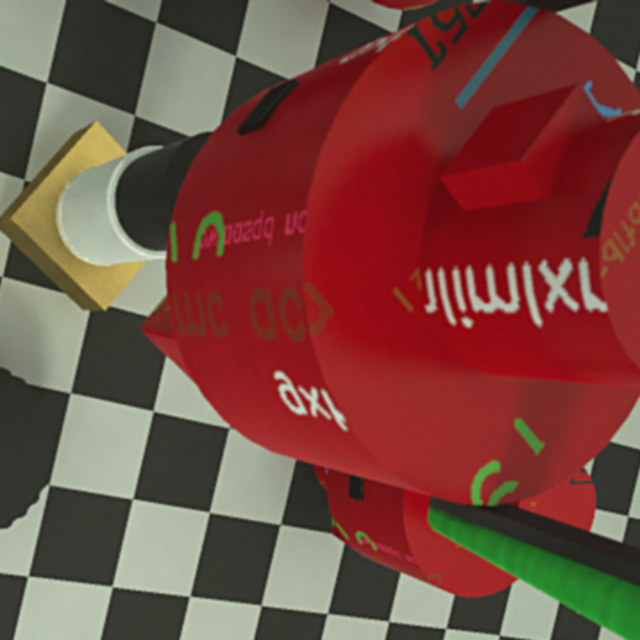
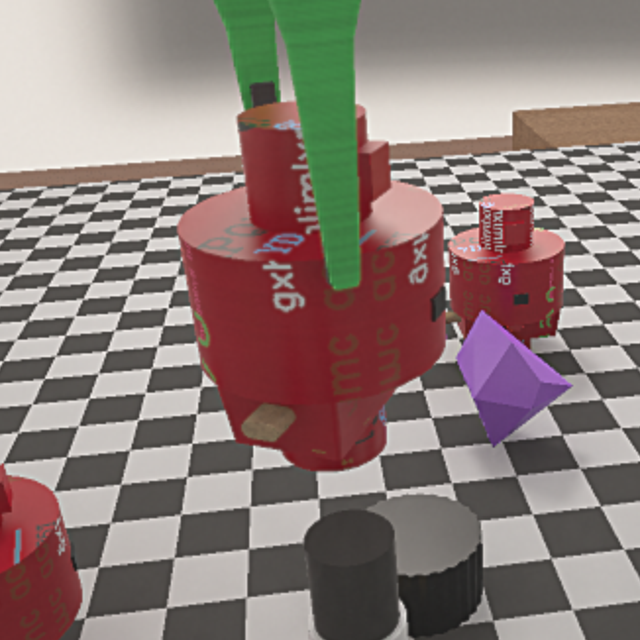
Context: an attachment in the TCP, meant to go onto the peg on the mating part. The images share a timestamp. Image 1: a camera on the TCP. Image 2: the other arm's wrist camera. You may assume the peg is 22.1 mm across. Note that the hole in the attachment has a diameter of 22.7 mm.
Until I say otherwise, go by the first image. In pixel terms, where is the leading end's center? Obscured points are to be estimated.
(239, 280)

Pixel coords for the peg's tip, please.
(215, 188)

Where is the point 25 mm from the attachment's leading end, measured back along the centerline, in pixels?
(324, 274)

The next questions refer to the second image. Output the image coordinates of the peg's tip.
(349, 536)

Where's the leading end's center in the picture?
(334, 442)

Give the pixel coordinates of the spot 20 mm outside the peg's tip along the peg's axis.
(342, 467)

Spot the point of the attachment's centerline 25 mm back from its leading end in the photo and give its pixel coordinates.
(325, 354)

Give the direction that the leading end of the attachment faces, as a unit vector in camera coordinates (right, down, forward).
[0.03, 0.88, 0.48]

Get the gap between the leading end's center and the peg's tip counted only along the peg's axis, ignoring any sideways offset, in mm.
15

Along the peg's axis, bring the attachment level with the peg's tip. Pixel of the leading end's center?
(339, 493)

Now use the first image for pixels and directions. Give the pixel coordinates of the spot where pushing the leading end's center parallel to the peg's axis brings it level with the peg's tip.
(199, 282)

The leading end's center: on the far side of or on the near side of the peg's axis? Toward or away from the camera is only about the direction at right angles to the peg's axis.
near side

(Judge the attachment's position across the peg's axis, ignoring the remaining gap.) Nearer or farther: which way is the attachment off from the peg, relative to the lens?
Nearer

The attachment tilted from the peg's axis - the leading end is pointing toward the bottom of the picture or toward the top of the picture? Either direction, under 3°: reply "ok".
ok

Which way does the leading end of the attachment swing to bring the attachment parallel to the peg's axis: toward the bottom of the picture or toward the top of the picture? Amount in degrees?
1° up

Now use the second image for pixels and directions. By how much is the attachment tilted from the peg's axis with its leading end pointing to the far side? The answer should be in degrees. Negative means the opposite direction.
1

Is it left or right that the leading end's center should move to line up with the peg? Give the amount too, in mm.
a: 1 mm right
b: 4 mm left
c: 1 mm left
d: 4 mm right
a

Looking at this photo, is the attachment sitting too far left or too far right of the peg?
It's sitting too far left.
